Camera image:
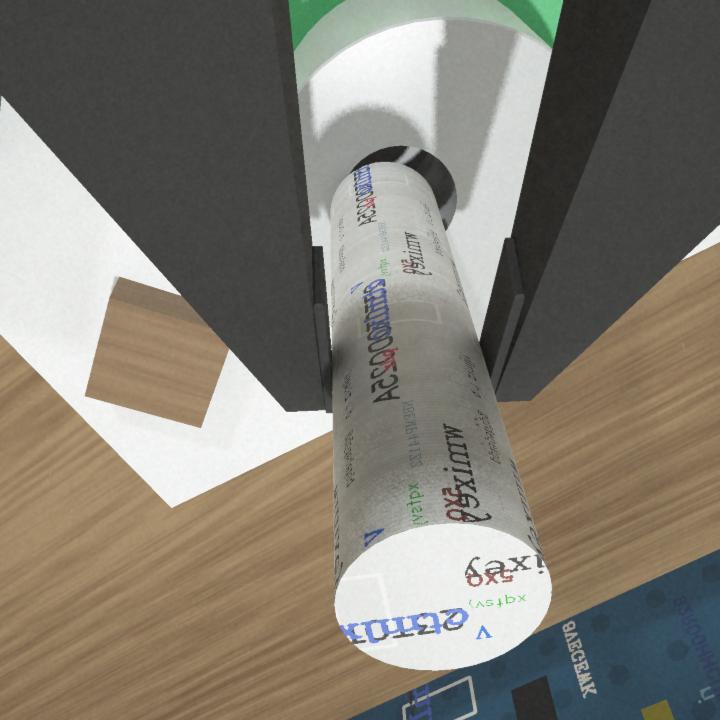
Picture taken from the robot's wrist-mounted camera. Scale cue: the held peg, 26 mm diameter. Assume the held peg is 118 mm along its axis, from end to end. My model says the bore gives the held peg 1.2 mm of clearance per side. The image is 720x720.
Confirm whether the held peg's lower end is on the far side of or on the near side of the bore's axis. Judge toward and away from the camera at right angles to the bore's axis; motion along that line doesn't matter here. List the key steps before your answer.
Tip at (383, 213), bore at (398, 202)
Gap along the axis ≈ 1.2 mm
Pushed straight in, it lands at (383, 211)
Its miss has a component of 5.9 px to the far side
Scale that way ≈ 3.84 px/mm
Offset = 5.9 / 3.84 = 1.5 mm
Answer: far side

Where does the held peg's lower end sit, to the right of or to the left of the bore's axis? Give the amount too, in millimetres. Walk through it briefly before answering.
Tip at (383, 213), bore at (398, 202)
Gap along the axis ≈ 1.2 mm
Pushed straight in, it lands at (383, 211)
Its miss has a component of 16.8 px left
Scale that way ≈ 4.11 px/mm
Offset = 16.8 / 4.11 = 4.1 mm
Answer: left, 4.1 mm

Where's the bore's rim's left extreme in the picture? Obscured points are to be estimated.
(341, 213)

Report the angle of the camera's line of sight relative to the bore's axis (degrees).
23°

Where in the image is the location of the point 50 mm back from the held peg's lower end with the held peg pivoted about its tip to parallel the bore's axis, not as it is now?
(399, 316)

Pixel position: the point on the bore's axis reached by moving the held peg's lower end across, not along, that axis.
(399, 204)
